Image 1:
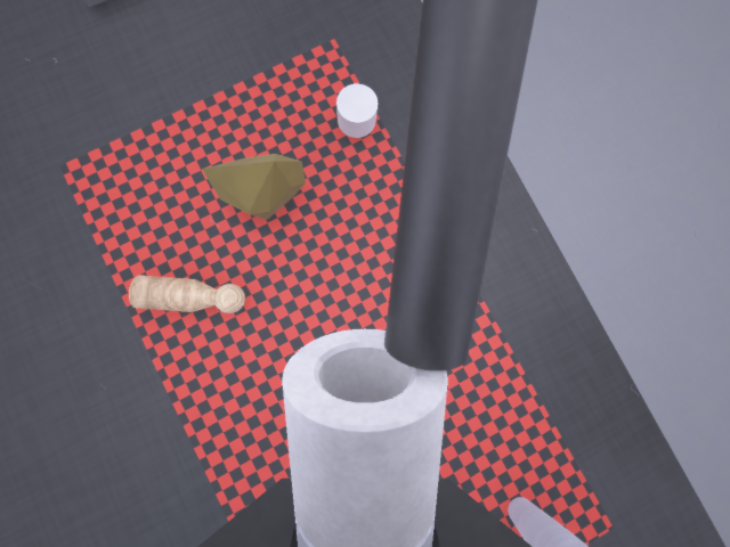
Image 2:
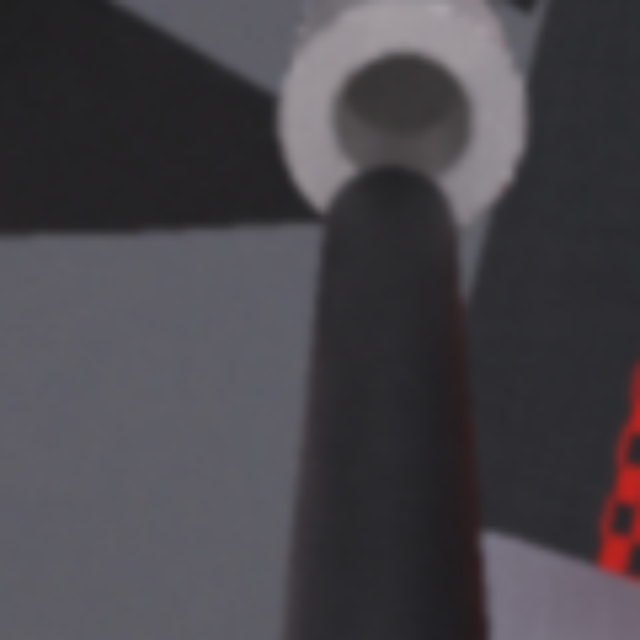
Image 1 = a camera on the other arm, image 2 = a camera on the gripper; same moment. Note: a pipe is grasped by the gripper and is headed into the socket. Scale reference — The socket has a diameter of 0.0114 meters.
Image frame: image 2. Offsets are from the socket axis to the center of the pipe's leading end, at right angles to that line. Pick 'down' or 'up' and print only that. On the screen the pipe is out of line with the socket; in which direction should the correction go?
up
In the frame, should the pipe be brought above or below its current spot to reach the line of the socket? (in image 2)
Above
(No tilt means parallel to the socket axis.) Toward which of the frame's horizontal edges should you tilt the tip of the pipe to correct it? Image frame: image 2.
Toward the bottom edge
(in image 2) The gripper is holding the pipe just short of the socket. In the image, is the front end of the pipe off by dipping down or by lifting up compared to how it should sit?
up
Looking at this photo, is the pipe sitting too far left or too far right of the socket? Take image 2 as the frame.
It's sitting too far left.
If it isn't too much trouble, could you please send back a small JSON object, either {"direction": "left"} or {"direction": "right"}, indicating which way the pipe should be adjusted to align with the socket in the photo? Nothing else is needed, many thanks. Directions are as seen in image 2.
{"direction": "right"}
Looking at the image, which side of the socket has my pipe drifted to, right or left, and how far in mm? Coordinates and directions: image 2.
Left, 1 mm
